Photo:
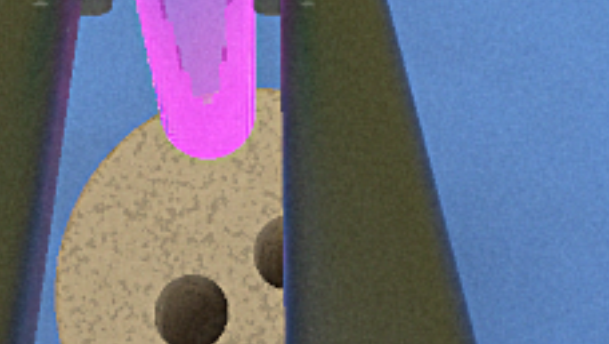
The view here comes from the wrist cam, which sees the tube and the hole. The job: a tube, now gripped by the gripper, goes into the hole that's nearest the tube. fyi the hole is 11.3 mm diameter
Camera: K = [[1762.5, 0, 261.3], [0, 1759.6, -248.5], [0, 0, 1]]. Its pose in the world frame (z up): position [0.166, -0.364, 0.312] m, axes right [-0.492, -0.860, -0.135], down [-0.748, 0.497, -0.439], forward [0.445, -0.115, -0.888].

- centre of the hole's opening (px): (290, 251)
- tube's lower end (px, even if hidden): (208, 113)
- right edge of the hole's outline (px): (327, 251)
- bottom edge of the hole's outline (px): (290, 290)
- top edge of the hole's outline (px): (290, 214)
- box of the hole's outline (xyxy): [253, 214, 327, 290]
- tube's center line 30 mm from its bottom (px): (199, 33)
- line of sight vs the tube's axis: 14°
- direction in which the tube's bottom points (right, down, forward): [0.00, 0.43, 0.90]
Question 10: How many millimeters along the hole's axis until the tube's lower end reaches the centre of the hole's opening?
Unclear from nearly end-on: probably 63 to 92 mm. A side view would help.
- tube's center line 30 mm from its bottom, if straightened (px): (156, 31)
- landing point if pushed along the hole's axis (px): (298, 255)
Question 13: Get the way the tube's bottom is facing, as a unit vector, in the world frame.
[0.08, 0.11, -0.99]
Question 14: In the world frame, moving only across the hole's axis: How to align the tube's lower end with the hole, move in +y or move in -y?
+y
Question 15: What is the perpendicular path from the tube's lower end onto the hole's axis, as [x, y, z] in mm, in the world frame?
[1.1, 0.8, 0.0]
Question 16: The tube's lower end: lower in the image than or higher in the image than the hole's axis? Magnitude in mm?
lower, 0.6 mm
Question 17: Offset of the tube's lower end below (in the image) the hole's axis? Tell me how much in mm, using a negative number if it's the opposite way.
0.6
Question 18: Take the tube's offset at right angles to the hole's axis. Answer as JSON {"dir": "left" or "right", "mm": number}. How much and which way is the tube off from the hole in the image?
{"dir": "right", "mm": 1.2}
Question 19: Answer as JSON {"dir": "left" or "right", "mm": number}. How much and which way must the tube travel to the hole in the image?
{"dir": "left", "mm": 1.2}
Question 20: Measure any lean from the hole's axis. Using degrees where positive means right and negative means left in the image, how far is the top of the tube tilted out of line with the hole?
8°
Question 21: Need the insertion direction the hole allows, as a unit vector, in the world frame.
[0.00, 0.00, -1.00]
